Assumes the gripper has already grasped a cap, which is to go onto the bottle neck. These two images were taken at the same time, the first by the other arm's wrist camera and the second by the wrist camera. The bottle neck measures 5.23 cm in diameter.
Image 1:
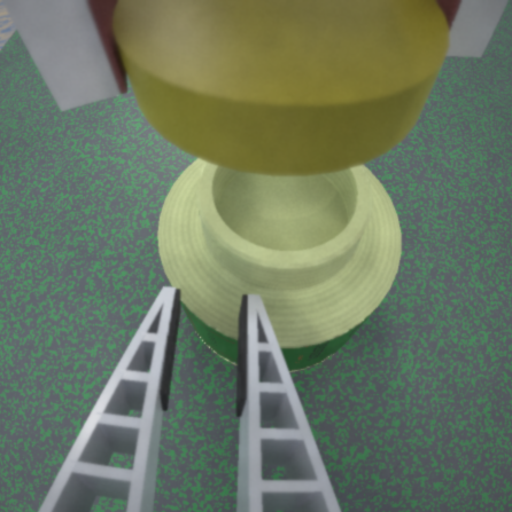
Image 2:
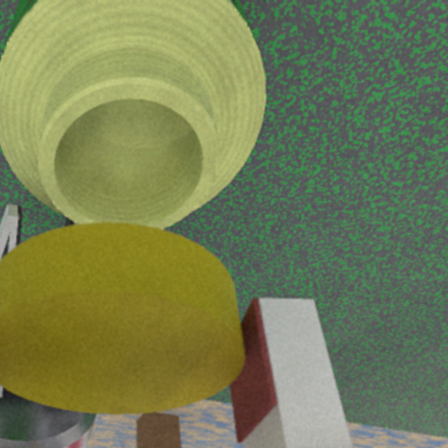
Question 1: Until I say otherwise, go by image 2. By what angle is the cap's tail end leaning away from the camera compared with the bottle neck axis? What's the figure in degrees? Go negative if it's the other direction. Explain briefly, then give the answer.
If it were straight, the cap would be seen about 53° from end-on
It's seen about 56° from end-on
Its tail end leans 56 - 53 = 3° away from the camera, so its leading end points towards the camera
Final answer: 3

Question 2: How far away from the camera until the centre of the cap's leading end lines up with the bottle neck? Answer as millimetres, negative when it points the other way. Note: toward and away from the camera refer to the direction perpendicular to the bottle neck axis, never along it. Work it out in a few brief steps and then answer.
Image 2: leading end at (110, 308), bottle neck at (127, 172)
Image 1: leading end at (279, 60), bottle neck at (285, 185)
Let g be the gap along the axis, d the offset away from image 2's camera, and s the offset to the right in image 2
s ≈ -4.8 mm
In image 2 it looks 30.0 mm out along the axis: 0.59 g + 0.81 d + 0.02 s = 30.0
In image 1 it looks 24.6 mm out along the axis: 0.6 g - 0.74 d + 0.3 s = 24.6
Solving: g = 47.0 mm, d = 2.9 mm
Final answer: -2.9

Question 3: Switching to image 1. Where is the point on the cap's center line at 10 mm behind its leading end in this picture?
(281, 18)

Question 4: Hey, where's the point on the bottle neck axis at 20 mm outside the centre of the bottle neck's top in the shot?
(290, 139)

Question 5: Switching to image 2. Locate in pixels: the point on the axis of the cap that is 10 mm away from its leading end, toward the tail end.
(109, 345)

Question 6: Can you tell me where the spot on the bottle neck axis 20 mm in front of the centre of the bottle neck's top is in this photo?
(128, 219)

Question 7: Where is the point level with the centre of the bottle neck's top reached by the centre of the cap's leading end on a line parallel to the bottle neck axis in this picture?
(111, 180)

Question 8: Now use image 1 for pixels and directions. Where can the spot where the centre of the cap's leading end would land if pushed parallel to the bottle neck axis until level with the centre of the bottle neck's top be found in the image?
(272, 196)
